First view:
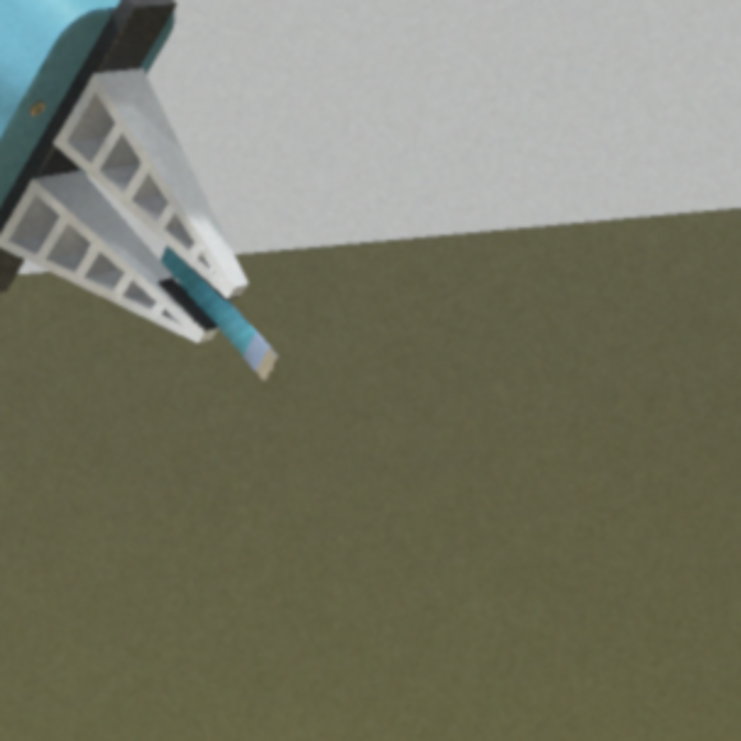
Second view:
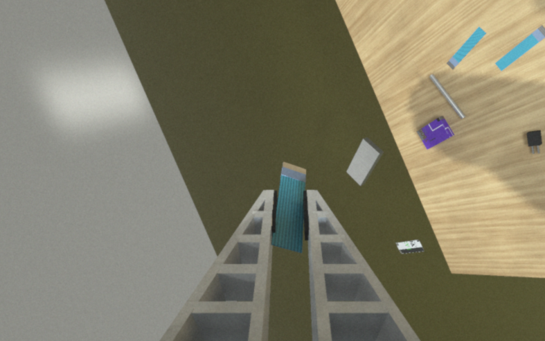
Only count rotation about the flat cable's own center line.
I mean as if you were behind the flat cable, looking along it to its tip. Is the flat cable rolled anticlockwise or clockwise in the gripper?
clockwise
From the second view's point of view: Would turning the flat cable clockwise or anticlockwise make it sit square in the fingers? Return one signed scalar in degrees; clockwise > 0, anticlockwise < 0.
-20
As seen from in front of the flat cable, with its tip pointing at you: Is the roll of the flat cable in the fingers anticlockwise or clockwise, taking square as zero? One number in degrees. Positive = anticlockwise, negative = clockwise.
20
